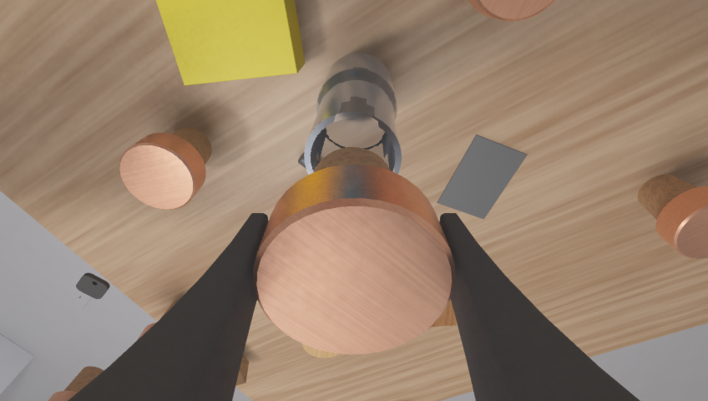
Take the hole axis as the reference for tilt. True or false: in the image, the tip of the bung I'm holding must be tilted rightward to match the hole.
True

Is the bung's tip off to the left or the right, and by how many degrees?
The left, 2°

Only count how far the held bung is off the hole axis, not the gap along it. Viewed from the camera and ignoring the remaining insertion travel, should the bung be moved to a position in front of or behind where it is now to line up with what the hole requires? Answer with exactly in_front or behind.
in_front

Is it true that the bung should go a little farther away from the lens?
No
